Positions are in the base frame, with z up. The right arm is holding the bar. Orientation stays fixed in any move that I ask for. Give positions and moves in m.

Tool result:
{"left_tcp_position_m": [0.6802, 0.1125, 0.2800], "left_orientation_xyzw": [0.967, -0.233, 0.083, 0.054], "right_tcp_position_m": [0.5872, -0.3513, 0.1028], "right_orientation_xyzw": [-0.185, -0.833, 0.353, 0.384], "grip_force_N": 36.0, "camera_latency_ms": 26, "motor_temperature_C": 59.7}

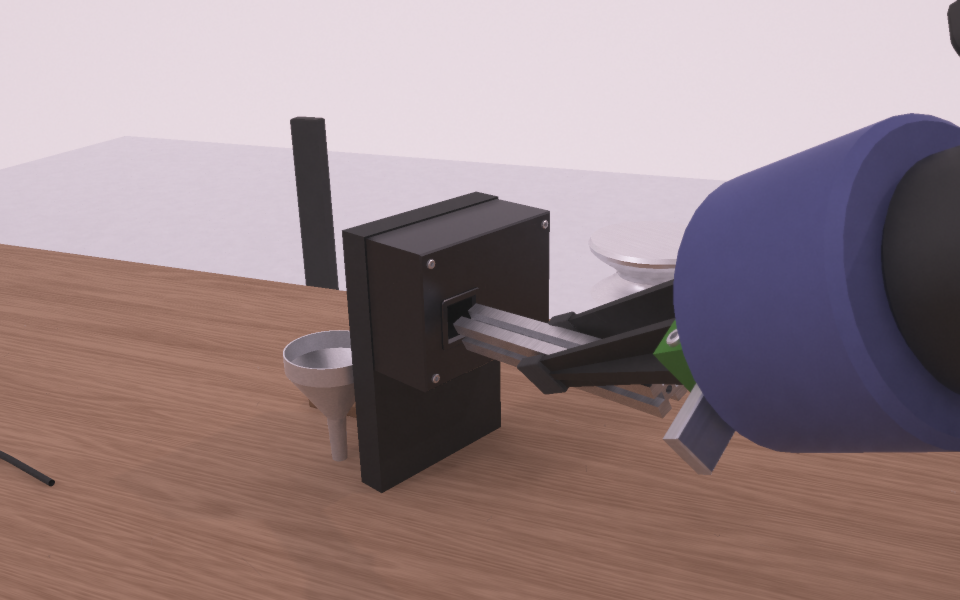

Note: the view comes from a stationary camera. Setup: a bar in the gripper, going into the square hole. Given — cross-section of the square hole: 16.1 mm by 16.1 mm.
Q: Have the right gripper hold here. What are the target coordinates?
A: [0.5872, -0.3513, 0.1028]
